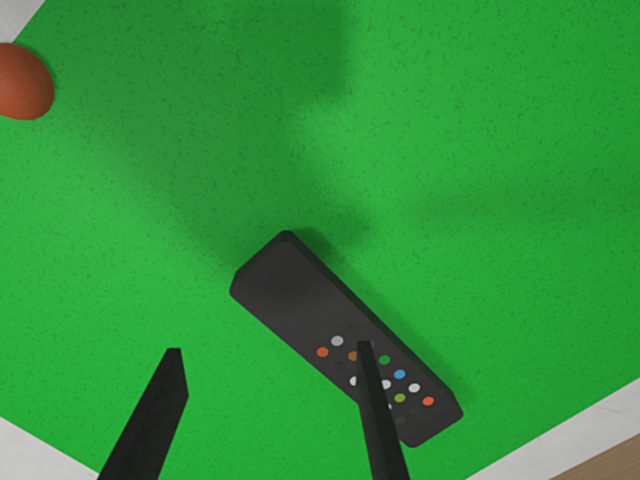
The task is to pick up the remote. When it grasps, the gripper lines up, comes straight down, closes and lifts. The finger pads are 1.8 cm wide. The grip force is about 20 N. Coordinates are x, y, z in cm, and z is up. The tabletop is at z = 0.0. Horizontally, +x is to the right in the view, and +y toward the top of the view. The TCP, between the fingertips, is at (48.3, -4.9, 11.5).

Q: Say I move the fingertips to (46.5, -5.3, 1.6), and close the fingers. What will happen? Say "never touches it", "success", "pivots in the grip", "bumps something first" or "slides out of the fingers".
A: bumps something first

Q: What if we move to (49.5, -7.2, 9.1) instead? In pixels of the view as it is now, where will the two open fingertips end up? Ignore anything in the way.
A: (246, 373) and (375, 368)

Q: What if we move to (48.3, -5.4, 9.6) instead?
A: (205, 343) and (346, 338)
